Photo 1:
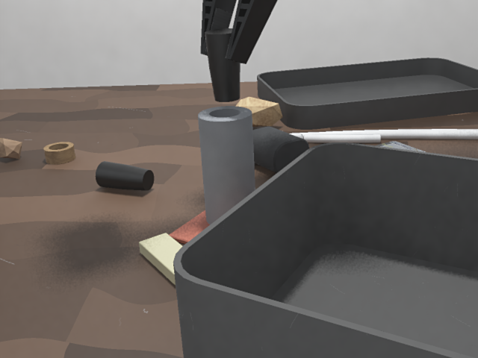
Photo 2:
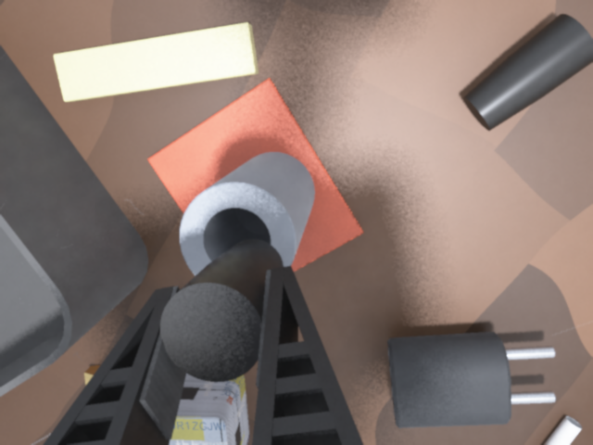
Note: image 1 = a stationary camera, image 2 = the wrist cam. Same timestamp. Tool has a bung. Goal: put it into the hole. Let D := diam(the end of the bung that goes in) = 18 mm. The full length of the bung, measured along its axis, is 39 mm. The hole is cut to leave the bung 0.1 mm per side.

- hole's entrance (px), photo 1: (224, 113)
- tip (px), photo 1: (227, 98)
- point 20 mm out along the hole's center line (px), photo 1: (222, 78)
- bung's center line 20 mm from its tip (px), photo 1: (224, 64)
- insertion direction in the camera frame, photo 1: [0.05, 0.92, 0.38]
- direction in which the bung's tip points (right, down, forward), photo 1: [0.07, 0.91, 0.40]
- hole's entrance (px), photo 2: (236, 241)
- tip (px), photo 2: (254, 267)
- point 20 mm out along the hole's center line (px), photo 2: (217, 266)
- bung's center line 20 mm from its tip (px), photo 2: (236, 295)
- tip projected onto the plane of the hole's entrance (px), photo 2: (259, 259)
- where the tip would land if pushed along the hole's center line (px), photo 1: (228, 109)
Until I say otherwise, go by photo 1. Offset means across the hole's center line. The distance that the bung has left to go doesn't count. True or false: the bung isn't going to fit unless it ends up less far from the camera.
True
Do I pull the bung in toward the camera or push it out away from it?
Pull it in toward the camera, 7.2 mm.
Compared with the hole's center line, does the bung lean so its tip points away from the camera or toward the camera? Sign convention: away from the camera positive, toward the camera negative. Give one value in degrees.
1
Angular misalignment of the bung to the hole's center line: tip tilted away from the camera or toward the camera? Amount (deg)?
1° away
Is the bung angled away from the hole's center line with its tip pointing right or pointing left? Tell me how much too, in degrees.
1° right
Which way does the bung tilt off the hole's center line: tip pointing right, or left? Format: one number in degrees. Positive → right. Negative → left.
1
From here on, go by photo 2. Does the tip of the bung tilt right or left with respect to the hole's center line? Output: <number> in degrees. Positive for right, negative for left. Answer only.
1
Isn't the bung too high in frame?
No
